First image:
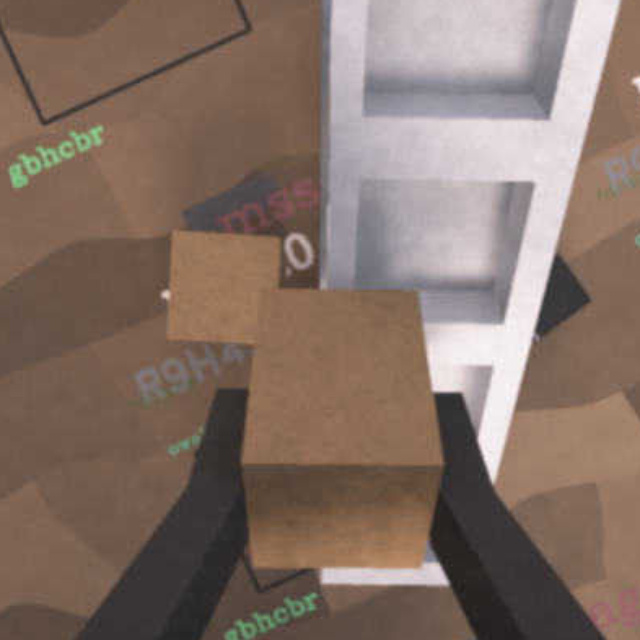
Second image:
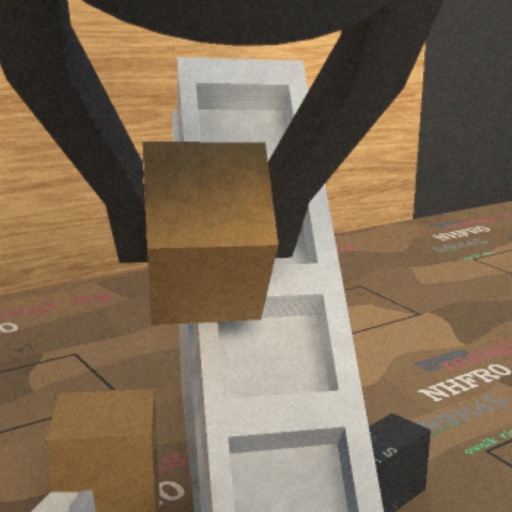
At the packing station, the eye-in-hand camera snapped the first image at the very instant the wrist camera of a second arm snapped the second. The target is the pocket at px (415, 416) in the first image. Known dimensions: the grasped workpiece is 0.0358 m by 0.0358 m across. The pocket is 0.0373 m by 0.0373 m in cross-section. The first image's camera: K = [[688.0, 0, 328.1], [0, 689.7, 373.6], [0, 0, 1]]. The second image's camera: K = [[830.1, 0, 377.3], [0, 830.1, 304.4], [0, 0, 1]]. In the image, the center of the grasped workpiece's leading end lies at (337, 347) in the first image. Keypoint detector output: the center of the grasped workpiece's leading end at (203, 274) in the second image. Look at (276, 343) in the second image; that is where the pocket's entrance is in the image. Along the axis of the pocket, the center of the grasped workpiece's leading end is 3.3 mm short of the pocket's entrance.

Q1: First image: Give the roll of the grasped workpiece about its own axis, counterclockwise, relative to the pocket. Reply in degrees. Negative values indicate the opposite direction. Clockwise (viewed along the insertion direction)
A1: 0

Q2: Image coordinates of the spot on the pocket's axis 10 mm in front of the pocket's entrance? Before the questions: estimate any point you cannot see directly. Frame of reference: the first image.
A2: (419, 442)

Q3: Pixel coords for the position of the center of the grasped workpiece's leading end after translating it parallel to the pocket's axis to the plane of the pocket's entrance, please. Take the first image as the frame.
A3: (337, 339)

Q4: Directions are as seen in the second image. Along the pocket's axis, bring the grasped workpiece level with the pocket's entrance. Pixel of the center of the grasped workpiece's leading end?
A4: (203, 279)

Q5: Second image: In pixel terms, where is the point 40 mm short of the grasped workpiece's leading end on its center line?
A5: (208, 211)

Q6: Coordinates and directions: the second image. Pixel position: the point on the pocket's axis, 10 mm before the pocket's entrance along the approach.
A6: (279, 329)

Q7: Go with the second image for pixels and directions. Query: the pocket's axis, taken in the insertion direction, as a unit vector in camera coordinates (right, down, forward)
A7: [-0.20, 0.51, 0.84]

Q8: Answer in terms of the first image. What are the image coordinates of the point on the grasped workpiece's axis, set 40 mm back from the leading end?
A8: (339, 479)

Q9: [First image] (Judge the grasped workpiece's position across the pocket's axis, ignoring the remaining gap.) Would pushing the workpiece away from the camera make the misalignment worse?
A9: No

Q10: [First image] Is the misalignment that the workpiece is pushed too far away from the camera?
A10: No

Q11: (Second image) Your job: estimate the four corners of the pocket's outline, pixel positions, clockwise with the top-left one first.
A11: (215, 298), (323, 293), (339, 390), (224, 399)

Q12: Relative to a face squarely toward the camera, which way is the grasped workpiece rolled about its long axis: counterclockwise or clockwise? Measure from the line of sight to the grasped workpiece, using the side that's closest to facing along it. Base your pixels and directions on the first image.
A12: clockwise

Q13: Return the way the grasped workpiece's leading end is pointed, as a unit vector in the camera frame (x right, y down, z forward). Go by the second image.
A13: [-0.22, 0.44, 0.87]

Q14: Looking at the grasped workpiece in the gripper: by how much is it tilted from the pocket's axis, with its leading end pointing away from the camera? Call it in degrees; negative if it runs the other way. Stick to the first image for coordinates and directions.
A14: -4

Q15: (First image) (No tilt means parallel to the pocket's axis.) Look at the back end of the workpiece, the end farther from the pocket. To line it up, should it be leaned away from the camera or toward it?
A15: Toward it

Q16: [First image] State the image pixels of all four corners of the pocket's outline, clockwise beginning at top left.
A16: (350, 363), (494, 365), (472, 463), (345, 461)

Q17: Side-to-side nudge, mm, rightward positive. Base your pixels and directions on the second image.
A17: 27 mm
